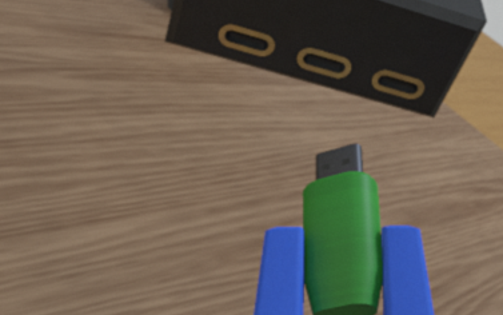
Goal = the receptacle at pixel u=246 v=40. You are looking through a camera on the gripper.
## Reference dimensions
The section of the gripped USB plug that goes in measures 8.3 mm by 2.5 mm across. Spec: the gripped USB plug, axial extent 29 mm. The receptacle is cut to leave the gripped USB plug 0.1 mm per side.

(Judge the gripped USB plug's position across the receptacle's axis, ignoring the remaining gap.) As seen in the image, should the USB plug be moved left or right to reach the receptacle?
Left
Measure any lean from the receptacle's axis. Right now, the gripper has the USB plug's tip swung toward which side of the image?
Left
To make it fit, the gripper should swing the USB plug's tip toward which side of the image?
Right
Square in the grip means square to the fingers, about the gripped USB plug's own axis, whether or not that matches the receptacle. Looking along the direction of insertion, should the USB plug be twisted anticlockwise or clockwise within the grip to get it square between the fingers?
clockwise
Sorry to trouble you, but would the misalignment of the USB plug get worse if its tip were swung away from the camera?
No
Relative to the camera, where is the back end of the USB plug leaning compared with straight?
Away from the camera
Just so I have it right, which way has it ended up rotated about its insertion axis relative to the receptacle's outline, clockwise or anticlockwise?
Anticlockwise
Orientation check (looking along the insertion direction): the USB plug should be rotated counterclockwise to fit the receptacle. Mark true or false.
False
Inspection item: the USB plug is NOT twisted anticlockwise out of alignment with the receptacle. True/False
False
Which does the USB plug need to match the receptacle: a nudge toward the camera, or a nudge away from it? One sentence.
It needs a nudge toward the camera.
